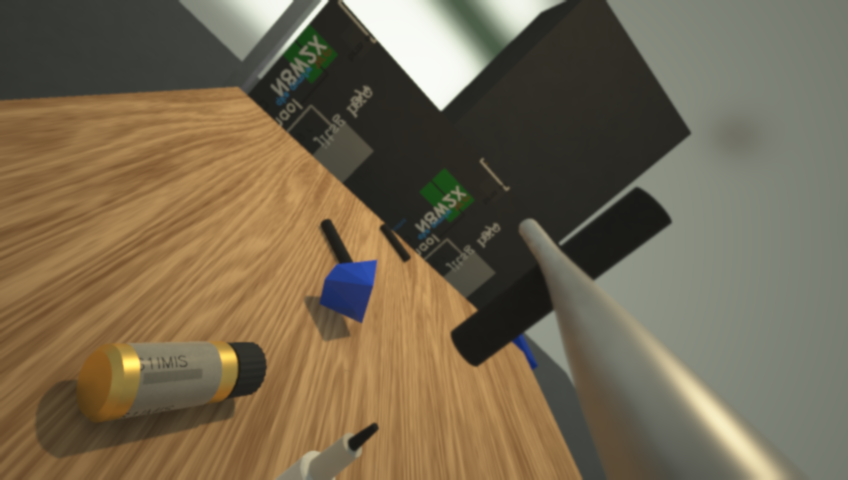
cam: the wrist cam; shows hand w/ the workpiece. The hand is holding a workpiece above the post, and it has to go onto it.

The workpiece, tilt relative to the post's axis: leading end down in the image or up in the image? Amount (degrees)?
up, 1°

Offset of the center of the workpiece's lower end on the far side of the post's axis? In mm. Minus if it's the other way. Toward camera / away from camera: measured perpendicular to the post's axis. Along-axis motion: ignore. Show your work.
Leading end at (463, 348), post at (375, 426)
Gap along the axis ≈ 32.4 mm
Pushed straight on, it lands at (369, 425)
Its miss has a component of 5.0 px towards the camera
Scale that way ≈ 2.29 px/mm
Offset = 5.0 / 2.29 = 2.2 mm
=> -2.2

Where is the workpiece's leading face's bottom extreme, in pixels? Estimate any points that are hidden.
(477, 367)

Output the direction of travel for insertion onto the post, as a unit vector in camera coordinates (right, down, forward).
[-0.72, 0.66, 0.21]

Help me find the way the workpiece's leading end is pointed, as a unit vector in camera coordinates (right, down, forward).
[-0.74, 0.64, 0.23]

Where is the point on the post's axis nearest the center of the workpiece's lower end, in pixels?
(469, 351)

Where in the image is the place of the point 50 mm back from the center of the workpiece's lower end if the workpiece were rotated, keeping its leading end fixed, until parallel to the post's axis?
(641, 206)
